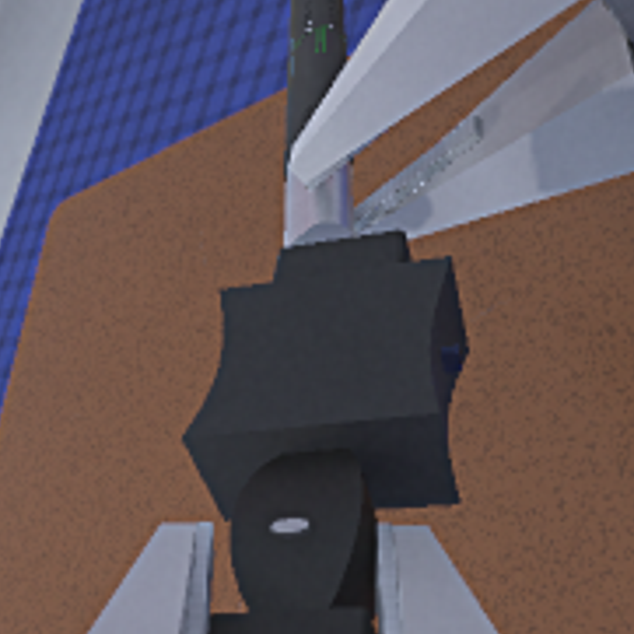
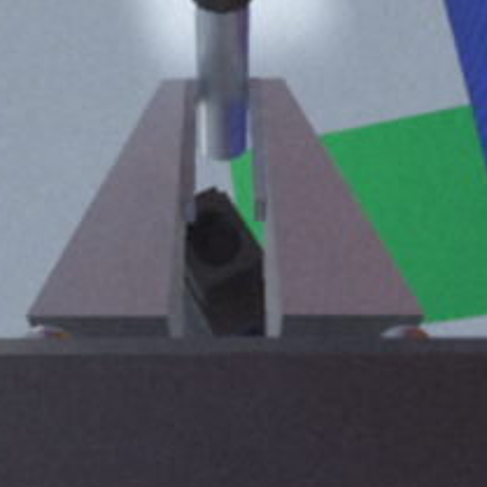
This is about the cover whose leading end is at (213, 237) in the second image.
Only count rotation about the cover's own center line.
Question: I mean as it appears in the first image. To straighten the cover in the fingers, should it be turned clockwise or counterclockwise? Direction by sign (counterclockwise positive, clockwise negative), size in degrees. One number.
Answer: -16
